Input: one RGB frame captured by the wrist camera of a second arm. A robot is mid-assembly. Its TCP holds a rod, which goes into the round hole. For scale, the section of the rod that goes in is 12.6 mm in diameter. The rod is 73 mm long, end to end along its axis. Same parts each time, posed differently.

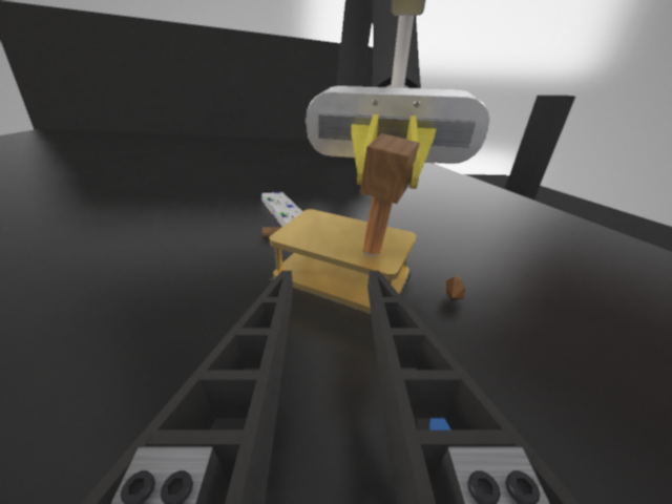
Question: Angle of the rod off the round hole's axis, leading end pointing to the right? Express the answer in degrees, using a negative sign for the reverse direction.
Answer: -4
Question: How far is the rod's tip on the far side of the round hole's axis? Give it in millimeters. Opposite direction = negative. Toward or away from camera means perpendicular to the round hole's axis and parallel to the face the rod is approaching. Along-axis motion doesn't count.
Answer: -3
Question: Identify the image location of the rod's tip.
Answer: [371, 249]
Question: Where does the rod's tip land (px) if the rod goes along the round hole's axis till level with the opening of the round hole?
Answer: [371, 253]

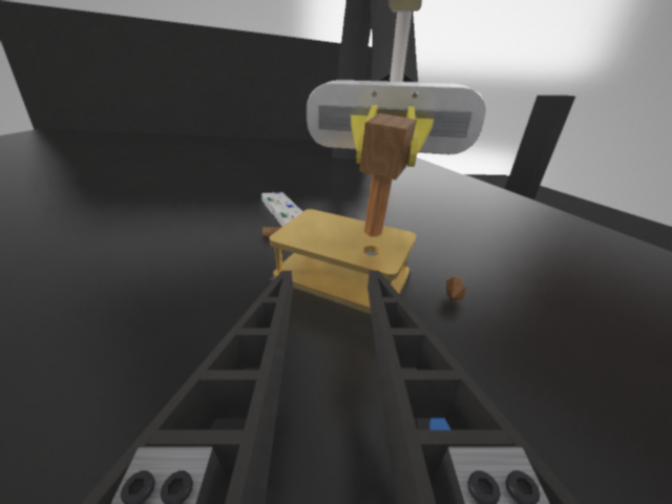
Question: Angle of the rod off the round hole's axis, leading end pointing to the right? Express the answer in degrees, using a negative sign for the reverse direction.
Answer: -3
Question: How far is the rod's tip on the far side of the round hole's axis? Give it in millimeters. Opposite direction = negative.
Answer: +4
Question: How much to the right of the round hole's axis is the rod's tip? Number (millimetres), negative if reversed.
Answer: -1
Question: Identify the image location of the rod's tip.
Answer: [372, 232]
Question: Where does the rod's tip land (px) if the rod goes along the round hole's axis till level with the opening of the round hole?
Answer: [371, 247]
